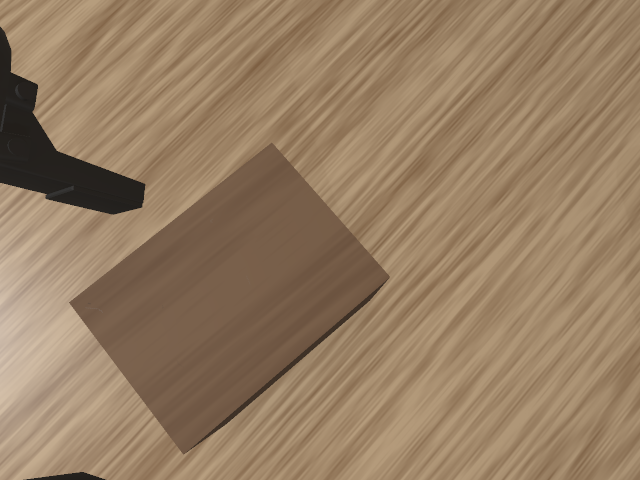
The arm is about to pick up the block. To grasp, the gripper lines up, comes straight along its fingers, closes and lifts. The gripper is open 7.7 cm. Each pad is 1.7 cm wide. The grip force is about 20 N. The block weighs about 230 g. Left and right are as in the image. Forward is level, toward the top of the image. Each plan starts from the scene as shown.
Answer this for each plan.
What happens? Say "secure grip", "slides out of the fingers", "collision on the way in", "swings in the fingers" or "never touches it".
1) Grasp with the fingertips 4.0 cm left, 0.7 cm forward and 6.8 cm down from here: never touches it
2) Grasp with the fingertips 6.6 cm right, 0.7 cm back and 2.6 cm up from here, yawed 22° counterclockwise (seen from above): never touches it
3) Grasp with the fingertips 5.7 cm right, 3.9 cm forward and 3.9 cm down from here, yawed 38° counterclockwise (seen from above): secure grip
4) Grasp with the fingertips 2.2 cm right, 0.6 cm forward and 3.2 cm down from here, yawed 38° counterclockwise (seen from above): secure grip
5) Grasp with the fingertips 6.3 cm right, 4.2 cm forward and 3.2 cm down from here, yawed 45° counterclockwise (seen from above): secure grip
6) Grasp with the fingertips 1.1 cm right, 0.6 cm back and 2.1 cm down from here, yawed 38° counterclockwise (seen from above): secure grip
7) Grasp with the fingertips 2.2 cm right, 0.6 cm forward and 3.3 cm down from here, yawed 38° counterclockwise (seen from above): secure grip
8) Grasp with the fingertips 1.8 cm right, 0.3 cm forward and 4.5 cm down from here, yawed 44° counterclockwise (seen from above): secure grip
